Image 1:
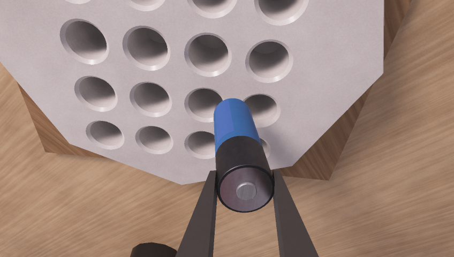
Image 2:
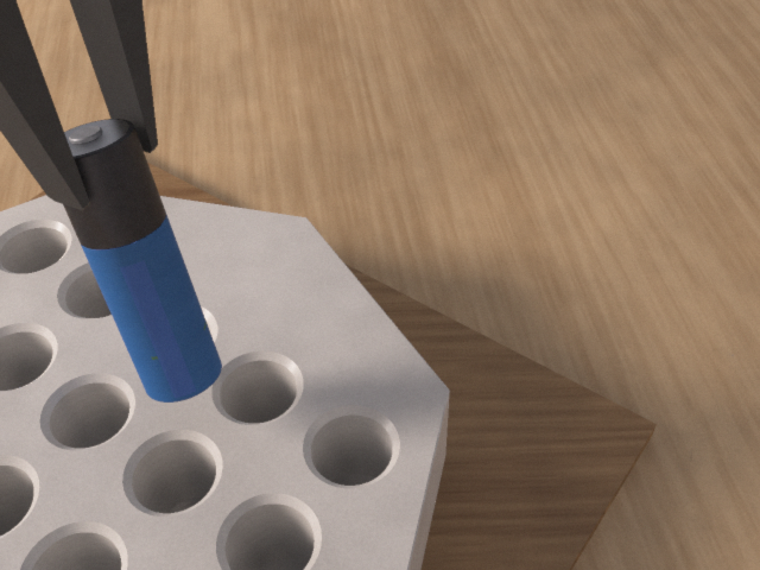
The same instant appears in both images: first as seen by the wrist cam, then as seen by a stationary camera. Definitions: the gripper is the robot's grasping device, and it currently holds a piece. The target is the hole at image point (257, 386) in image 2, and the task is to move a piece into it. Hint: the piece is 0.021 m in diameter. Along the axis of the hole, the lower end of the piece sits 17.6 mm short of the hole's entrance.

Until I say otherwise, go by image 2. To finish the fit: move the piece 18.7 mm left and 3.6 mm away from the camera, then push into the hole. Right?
Not yet. That move goes the wrong way. Swing the piece's back end 5 degrees right and 15 degrees towards the camera, pivoting on its tip. Move the piece 18.7 mm right and 3.6 mm away from the camera. Then guide it straight in.
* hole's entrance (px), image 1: (259, 111)
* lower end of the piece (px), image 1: (232, 115)
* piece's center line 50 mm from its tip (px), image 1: (240, 161)
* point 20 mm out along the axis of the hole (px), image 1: (260, 131)
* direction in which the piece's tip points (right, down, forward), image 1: [-0.06, -0.42, 0.91]
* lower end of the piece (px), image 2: (184, 376)
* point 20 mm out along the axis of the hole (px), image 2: (248, 343)
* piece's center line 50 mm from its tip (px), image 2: (118, 215)
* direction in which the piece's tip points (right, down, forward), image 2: [0.18, 0.82, 0.55]
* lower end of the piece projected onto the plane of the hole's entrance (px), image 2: (195, 414)
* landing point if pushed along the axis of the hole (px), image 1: (233, 98)
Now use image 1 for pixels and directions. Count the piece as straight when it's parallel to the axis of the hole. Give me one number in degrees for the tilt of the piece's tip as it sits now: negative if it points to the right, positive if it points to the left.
+7°
